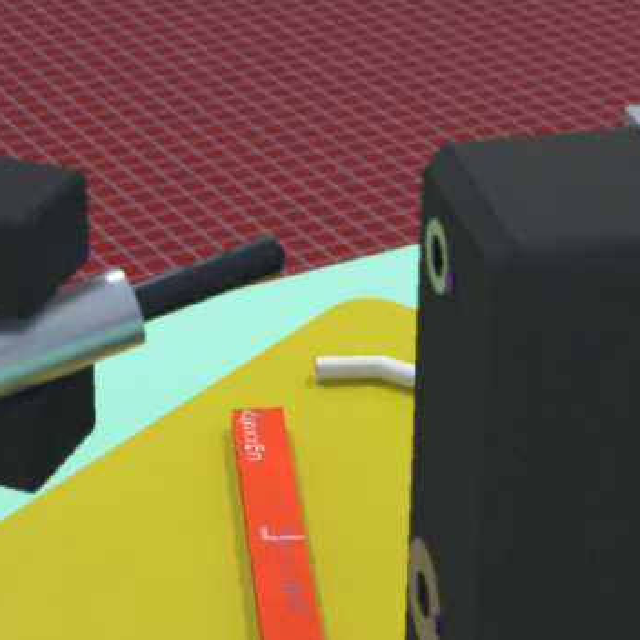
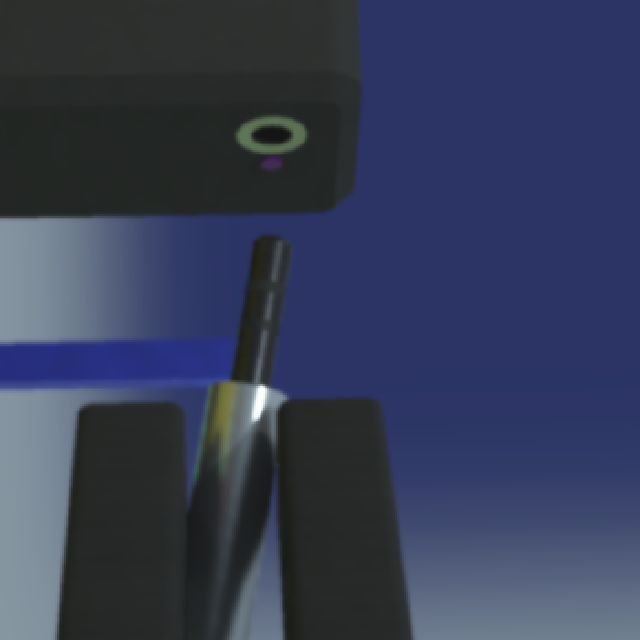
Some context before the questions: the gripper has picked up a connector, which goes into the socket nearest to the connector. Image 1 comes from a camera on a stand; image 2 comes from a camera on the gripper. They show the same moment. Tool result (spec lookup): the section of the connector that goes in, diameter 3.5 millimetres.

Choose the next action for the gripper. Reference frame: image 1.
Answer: Swing the connector's rear end 14 degrees up in the image and 5 degrees farther from the camera, pivoting on its tip. Move the connector 1.7 mm down in the image and 3.7 mm closer to the camera. Then guide it straight in.
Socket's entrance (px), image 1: [437, 256]
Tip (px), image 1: [279, 251]
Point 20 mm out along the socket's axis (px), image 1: [208, 278]
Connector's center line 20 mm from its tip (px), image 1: [64, 331]
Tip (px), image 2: [273, 239]
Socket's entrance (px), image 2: [271, 135]
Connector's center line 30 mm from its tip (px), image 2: [218, 576]
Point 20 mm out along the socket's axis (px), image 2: [277, 331]
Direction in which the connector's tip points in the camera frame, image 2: [0.15, -0.96, 0.25]
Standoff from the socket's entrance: 13.0 mm
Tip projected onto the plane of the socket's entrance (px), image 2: [269, 112]
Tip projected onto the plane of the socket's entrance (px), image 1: [424, 237]

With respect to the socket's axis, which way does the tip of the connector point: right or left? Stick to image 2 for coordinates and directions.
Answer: Right

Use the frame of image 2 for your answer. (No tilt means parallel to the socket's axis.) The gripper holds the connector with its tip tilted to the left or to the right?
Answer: The tip is tilted to the right.
